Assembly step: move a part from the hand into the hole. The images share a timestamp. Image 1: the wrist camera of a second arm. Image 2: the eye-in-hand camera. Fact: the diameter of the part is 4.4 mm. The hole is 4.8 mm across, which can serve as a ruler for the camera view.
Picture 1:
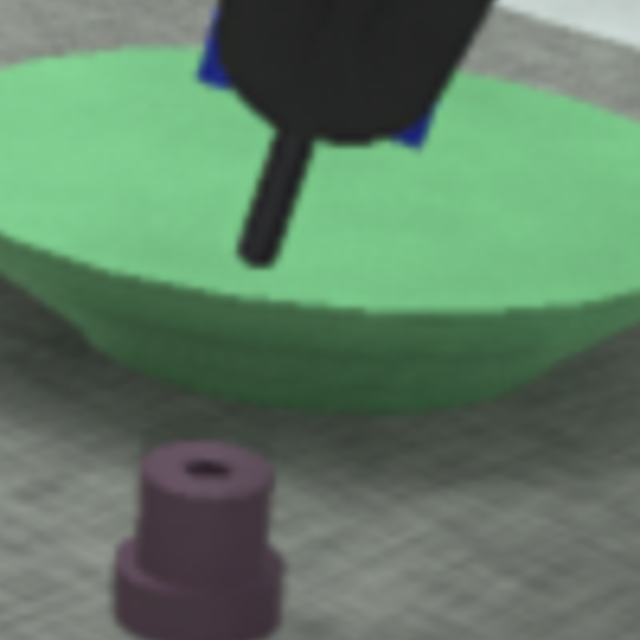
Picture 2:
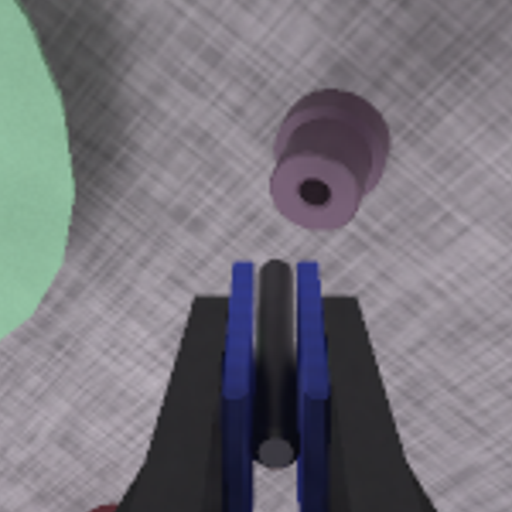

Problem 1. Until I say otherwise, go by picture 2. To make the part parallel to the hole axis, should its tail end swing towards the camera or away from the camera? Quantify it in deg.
16° away

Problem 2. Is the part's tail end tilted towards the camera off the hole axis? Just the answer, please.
Yes

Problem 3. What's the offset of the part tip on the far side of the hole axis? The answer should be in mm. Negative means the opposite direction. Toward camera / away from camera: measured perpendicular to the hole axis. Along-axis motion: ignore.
-3.0

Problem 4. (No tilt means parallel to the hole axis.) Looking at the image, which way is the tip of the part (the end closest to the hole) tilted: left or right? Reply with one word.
left

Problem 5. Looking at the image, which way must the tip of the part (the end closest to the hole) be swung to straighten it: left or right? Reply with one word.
right

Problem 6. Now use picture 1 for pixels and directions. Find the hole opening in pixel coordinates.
[207, 466]

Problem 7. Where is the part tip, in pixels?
[254, 259]

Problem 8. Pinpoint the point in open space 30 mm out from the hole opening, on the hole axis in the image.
[228, 187]

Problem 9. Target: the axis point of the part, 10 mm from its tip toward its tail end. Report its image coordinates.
[281, 178]

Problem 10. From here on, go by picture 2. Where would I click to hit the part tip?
[275, 273]

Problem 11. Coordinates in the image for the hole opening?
[313, 194]

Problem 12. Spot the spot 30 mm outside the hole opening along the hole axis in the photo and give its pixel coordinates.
[259, 329]

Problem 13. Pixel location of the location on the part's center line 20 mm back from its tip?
[275, 359]

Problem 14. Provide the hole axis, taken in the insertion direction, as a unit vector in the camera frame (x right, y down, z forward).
[0.25, -0.48, 0.84]

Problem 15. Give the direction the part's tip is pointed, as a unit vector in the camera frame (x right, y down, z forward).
[0.00, -0.29, 0.96]

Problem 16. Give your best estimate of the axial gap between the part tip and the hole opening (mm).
22.8

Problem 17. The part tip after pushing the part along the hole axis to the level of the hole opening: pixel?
[315, 176]

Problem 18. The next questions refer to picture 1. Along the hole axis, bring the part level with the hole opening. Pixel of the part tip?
[238, 470]

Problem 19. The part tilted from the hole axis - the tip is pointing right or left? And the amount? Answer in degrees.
11° left

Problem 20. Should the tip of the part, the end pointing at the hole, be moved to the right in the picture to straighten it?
Yes
